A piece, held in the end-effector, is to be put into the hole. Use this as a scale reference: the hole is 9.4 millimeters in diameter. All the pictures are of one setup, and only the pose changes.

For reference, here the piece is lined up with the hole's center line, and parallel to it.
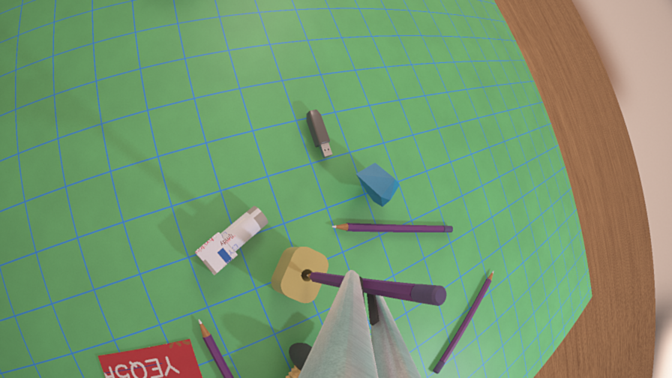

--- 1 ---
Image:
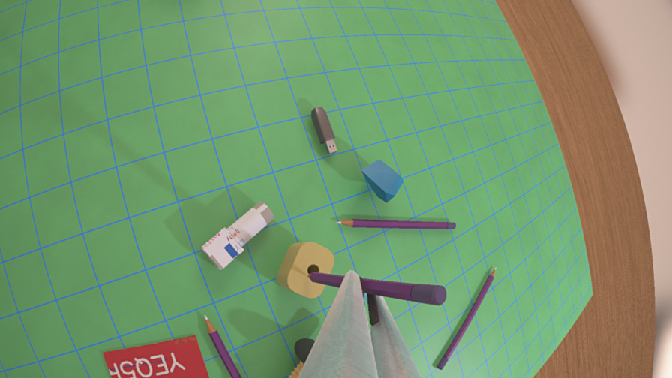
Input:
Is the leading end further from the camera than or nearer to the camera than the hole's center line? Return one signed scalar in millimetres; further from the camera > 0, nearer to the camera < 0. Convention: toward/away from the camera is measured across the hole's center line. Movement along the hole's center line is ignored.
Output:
-4.3
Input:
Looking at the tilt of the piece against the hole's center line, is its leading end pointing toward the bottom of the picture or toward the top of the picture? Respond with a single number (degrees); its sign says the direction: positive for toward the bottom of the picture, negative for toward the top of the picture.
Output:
0
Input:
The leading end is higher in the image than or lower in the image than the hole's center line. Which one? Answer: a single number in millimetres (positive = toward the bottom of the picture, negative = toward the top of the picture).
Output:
4.7
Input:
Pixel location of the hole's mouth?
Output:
(313,270)
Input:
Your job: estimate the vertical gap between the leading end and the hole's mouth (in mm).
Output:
0.2
